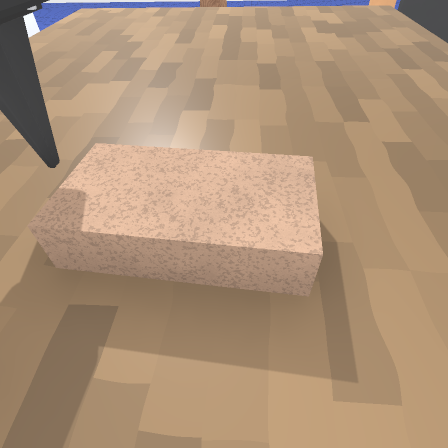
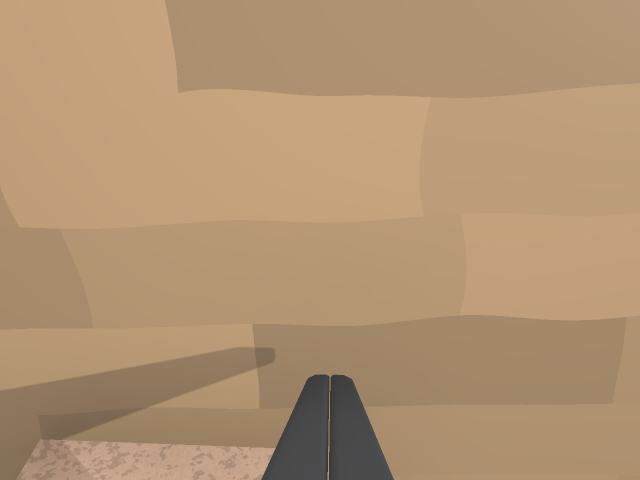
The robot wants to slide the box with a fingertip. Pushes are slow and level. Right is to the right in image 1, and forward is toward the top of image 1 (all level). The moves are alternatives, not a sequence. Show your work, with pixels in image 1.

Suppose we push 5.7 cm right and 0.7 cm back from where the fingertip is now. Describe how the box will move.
Center of mass: (189, 210)
Path: (54, 165) to (131, 169)
Looking along the push, its line passes 3.8 cm left of the center of mass.
Pushing on the left turns it clockwise.
Answer: It slides, and turns clockwise by about 5° (seen from above).

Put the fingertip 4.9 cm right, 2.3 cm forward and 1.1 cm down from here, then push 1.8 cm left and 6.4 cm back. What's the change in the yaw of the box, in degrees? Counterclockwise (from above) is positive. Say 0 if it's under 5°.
Center of mass: (189, 210)
Path: (132, 159) to (83, 215)
Looking along the push, its line passes 7.1 cm right of the center of mass.
Pushing on the right turns it counterclockwise.
Answer: 27

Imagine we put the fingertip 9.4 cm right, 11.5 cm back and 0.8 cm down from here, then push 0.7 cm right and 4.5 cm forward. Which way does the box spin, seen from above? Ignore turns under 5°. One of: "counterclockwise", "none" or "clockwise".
Center of mass: (189, 210)
Path: (165, 317) to (187, 244)
Looking along the push, its line passes 0.2 cm right of the center of mass.
That leaves almost no lever to turn it.
Answer: none
